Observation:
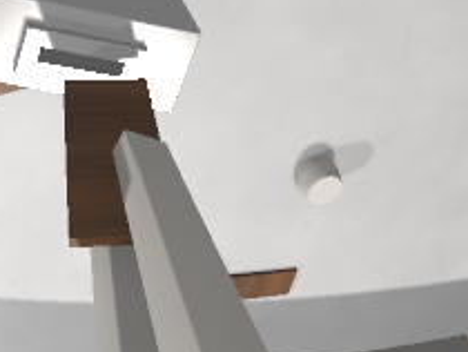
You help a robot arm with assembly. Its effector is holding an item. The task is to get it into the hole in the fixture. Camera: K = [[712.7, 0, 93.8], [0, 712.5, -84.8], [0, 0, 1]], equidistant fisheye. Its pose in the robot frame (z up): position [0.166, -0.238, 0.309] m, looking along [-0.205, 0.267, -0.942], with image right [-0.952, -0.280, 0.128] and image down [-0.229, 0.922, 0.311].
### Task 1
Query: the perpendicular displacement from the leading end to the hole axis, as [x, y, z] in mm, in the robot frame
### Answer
[6.6, -2.1, 0.0]
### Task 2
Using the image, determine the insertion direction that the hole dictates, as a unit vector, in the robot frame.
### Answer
[0.00, 0.00, -1.00]
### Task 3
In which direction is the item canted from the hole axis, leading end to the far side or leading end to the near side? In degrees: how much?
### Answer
1° to the far side
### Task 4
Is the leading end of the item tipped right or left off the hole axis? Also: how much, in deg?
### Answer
4° right
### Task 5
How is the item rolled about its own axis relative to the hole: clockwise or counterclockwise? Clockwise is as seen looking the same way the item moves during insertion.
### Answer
counterclockwise
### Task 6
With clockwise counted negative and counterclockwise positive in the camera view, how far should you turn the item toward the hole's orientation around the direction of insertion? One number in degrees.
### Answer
-16°
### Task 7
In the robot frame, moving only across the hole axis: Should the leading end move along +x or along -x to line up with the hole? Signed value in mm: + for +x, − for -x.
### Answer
6.6
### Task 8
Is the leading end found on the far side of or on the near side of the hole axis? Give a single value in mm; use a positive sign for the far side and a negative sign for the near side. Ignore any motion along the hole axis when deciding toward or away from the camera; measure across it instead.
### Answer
4.9
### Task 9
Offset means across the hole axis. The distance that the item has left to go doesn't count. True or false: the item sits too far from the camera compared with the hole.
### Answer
True
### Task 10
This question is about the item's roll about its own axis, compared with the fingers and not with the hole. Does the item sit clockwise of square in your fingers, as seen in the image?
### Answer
No
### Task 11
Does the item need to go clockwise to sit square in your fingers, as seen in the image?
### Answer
Yes
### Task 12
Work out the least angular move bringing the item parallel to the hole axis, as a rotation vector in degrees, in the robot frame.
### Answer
[1, -4, 0]
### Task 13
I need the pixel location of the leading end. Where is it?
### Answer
(104, 83)
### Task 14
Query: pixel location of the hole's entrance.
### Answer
(81, 62)
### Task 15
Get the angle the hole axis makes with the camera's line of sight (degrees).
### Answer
31
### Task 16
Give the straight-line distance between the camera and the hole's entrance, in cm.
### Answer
19.8 cm
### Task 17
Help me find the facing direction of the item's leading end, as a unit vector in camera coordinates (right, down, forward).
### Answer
[-0.05, -0.31, 0.95]
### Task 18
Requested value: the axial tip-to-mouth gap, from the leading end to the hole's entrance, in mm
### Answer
5.8
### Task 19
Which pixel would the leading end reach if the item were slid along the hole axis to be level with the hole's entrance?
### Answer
(101, 73)
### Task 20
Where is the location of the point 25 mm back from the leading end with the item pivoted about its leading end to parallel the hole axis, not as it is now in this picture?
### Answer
(119, 136)
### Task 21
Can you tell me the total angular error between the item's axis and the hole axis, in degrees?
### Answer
4
